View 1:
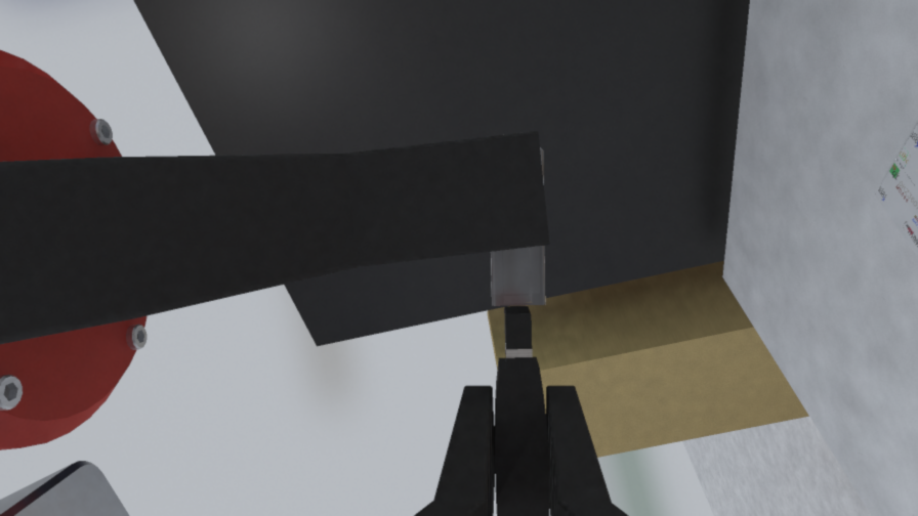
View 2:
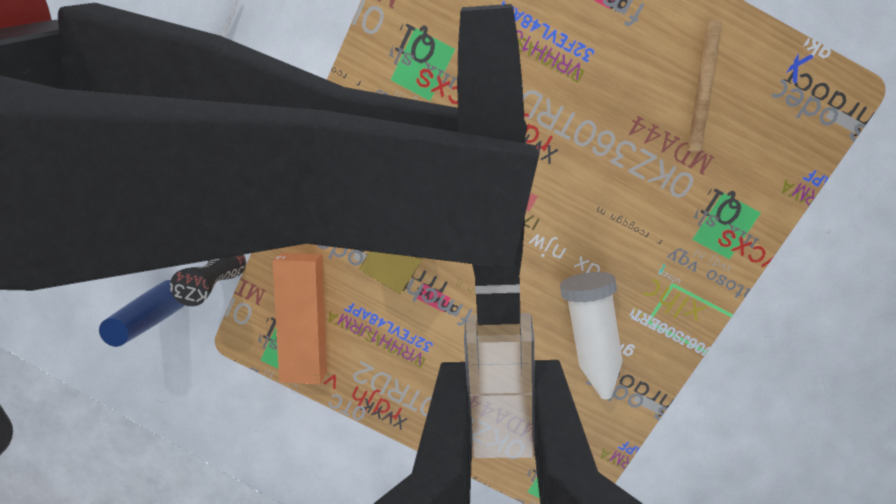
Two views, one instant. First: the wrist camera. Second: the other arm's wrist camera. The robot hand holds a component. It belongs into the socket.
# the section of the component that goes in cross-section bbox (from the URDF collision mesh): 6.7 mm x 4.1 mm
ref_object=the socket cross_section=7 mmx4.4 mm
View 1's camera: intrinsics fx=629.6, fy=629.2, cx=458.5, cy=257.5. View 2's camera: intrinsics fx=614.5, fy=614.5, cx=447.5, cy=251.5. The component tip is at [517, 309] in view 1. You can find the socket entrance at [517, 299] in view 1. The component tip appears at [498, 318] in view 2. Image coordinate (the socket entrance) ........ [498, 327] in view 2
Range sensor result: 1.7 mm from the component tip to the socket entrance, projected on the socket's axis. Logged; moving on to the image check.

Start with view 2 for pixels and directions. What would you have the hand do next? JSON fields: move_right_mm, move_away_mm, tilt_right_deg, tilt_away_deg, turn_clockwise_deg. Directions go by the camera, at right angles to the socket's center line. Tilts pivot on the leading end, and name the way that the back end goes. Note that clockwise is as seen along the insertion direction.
{"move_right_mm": -0.1, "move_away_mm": 0.0, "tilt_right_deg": 0, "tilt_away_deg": 0, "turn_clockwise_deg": 0}
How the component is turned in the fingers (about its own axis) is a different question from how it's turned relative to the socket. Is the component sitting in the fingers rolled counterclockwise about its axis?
No
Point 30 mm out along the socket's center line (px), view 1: [520, 475]
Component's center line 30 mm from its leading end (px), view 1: [521, 485]
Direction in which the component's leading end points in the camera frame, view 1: [-0.03, -0.99, -0.11]
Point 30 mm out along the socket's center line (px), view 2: [491, 144]
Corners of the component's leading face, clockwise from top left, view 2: [477, 312], [519, 310], [520, 324], [477, 325]
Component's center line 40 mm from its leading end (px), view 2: [488, 56]
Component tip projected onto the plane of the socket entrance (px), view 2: [499, 327]
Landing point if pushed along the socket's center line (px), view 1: [517, 299]
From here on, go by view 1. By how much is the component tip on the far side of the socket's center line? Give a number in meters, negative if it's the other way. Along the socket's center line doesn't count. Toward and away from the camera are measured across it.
0.0001
